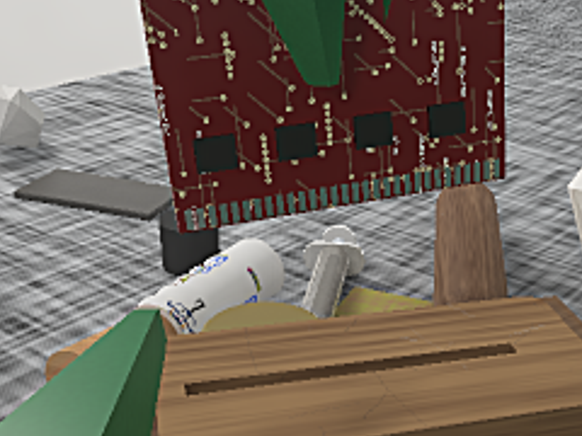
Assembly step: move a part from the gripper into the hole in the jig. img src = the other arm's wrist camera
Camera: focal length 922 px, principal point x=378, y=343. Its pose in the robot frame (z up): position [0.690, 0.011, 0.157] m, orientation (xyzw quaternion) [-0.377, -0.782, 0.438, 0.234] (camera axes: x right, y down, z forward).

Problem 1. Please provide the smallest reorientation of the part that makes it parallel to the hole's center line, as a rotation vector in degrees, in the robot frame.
[-8, 0, 0]
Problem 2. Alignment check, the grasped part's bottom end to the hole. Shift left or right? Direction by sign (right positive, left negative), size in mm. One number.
2.2
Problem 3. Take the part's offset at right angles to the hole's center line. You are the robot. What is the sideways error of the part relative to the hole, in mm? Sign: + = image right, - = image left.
-2.2 mm
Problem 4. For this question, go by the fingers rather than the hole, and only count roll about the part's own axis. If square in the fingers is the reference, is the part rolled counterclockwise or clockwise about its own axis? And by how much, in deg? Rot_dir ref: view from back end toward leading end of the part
clockwise, 32 degrees
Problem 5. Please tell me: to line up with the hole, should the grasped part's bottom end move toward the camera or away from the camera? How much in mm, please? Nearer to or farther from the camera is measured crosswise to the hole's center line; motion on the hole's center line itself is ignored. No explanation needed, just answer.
toward, 9.3 mm
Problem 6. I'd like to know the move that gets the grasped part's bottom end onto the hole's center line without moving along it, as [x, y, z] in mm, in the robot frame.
[6.0, 7.4, 0.0]
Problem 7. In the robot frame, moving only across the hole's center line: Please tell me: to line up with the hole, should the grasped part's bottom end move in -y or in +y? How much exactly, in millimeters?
+y, 7.4 mm
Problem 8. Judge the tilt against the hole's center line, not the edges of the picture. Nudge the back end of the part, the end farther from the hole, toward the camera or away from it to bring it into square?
Toward the camera
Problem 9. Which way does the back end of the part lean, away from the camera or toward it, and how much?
Away from the camera, 5 degrees.
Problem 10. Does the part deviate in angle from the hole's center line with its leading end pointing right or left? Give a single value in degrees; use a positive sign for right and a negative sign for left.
6
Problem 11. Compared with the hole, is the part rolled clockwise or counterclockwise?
counterclockwise
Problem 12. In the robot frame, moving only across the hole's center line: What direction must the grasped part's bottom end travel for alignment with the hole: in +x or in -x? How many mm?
+x, 6.0 mm
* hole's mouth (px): x=357, y=367
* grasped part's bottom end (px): x=349, y=203
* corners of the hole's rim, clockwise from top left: x=183, y=384, x=509, y=343, x=517, y=352, x=186, y=395
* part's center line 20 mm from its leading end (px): x=340, y=91
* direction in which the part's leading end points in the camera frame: [0.07, 0.90, 0.43]
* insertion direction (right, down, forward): [-0.04, 0.86, 0.51]
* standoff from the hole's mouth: 29.2 mm
